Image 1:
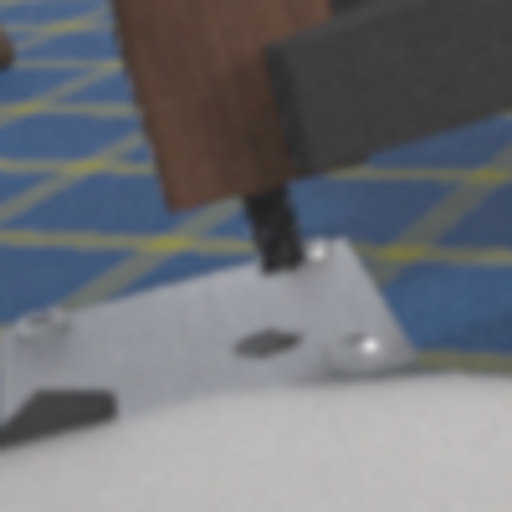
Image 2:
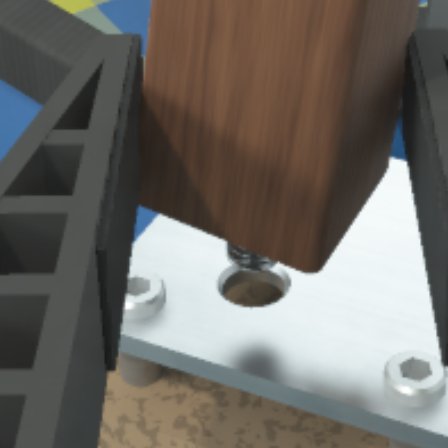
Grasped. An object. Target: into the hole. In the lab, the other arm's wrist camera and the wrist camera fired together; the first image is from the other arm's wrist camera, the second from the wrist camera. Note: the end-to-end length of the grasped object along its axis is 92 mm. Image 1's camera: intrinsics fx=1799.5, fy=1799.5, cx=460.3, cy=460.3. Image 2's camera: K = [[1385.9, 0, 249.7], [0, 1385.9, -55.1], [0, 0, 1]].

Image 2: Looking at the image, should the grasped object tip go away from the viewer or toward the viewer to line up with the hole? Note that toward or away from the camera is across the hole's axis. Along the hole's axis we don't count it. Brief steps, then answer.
Image 2: tip at (252,255), hole at (253,283)
Image 1: tip at (285,268), hole at (270,341)
Let g be the gap along the axis, d the offset away from image 2's camera, and s the offset to the right in image 2
s ≈ -0.1 mm
In image 2 it looks 2.9 mm out along the axis: 0.78 g + 0.62 d = 2.9
In image 1 it looks 7.2 mm out along the axis: 0.93 g - 0.17 d + 0.31 s = 7.2
Solving: g = 7.0 mm, d = -4.1 mm
Answer: Away
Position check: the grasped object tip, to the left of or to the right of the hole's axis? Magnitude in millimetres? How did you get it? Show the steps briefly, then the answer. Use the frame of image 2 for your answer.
Tip at (252,255), hole at (253,283)
Gap along the axis ≈ 7.0 mm
Pushed straight in, it lands at (253,307)
Its miss has a component of 1.0 px to the left
Scale that way ≈ 8.94 px/mm
Offset = 1.0 / 8.94 = 0.1 mm
Answer: Left, 0.1 mm
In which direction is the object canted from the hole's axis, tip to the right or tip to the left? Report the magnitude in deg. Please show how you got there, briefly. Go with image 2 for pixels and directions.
Tip at (252,255)
30 mm back along its center line: (287,21)
If it were straight, that would be at (245,9)
The difference has a component of 41.1 px to the right
At about 10.13 px/mm, that's 41.1 / 10.13 = 4.1 mm
Its rear end leans asin(4.1 / 30) = 8° that way, so its tip points to the left
Answer: Left, 8°
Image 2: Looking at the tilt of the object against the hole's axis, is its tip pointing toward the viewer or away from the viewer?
Away
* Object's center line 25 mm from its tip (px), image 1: (224,39)
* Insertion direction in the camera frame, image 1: [0.19, 0.88, 0.44]
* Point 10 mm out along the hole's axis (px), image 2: (251,210)
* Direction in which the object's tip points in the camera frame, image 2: [-0.11, 0.87, 0.48]
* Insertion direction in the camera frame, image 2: [0.02, 0.91, 0.42]
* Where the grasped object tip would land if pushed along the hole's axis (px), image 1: (300,327)
